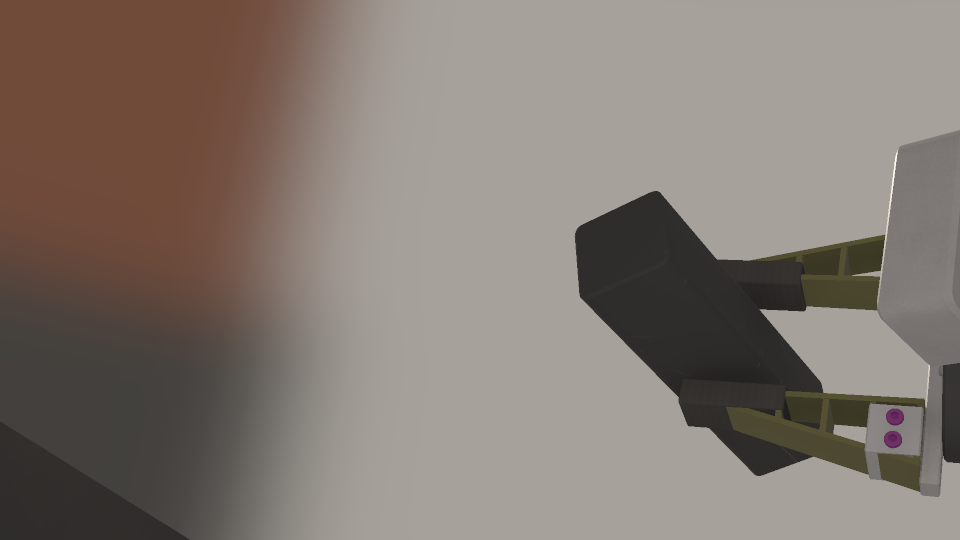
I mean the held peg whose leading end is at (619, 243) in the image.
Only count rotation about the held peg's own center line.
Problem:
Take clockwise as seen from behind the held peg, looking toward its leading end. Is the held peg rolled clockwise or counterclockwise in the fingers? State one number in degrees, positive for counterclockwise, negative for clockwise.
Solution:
-18.3

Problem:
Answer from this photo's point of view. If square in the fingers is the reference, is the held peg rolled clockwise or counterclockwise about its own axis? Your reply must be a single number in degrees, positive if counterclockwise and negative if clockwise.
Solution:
+18.3

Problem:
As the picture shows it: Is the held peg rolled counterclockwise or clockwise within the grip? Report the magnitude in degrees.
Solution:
counterclockwise, 18.3 deg

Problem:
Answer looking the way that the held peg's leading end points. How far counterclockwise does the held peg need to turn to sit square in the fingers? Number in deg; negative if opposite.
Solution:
+18.3
